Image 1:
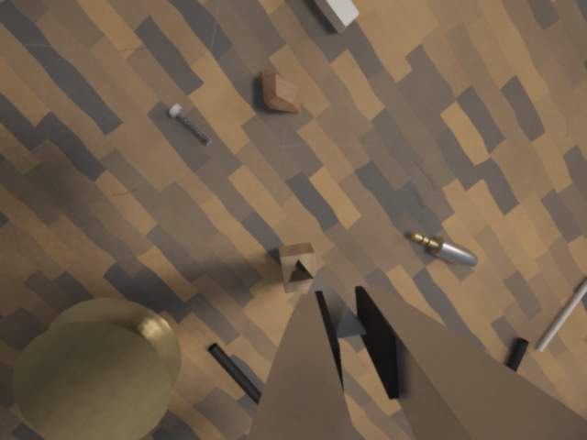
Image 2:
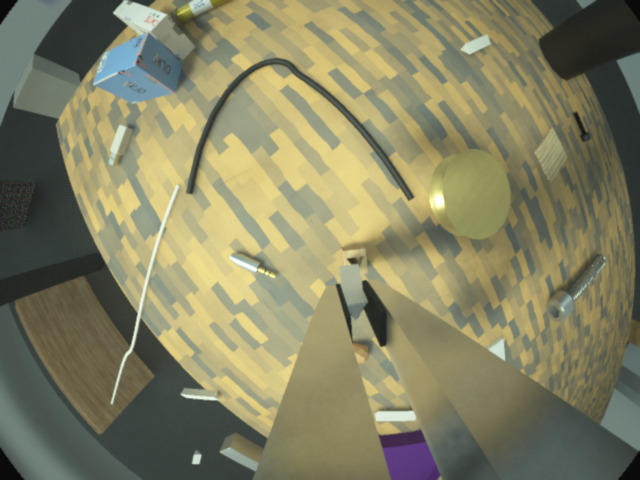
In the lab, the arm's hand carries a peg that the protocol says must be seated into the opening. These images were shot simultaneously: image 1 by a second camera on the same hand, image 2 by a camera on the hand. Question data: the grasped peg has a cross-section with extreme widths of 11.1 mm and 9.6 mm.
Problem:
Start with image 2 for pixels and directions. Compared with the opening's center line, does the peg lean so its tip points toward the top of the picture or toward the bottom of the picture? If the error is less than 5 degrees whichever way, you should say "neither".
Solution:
up

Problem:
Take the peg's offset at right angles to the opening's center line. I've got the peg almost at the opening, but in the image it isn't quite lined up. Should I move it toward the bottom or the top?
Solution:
top
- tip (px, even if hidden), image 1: [318, 285]
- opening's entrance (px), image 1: [299, 273]
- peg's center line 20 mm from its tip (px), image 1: [329, 300]
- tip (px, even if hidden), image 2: [349, 269]
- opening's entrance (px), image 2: [355, 262]
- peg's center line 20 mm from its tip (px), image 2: [351, 284]
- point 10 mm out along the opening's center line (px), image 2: [357, 266]
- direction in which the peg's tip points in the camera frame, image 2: [0.04, -0.27, 0.96]
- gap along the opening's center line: 14.8 mm
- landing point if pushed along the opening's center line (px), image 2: [346, 263]
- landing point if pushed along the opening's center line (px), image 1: [313, 271]
